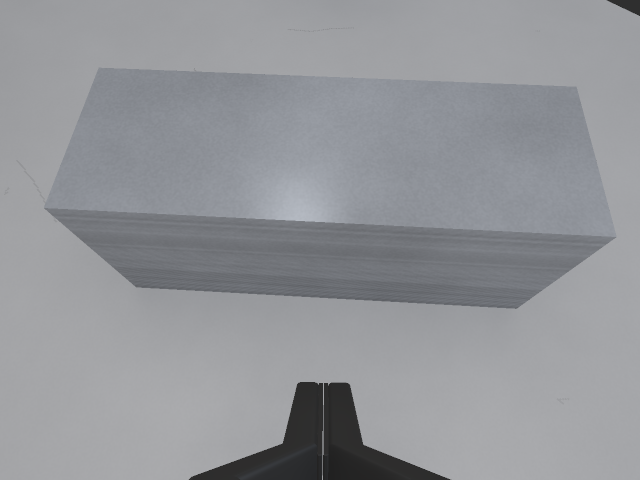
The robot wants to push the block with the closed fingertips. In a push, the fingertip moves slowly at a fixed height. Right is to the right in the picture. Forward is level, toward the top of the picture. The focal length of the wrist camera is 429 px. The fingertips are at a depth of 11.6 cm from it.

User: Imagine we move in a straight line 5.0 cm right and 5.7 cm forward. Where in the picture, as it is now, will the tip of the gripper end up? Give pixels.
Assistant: (475, 221)

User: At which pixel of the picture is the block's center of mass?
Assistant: (328, 200)

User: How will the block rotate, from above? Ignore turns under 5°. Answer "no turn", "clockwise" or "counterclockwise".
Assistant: counterclockwise

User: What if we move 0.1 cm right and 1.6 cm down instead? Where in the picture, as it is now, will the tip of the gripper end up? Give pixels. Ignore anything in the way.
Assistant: (325, 412)
